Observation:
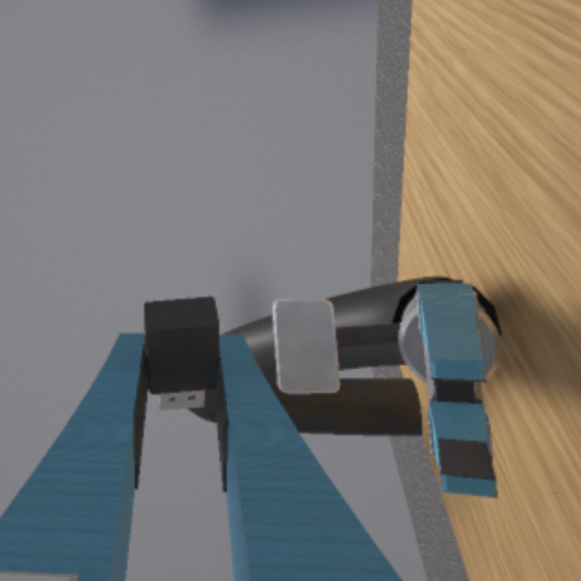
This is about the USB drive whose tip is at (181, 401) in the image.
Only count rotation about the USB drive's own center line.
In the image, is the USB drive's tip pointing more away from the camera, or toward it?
away

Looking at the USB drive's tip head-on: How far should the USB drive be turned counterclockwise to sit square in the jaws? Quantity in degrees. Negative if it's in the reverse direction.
+7
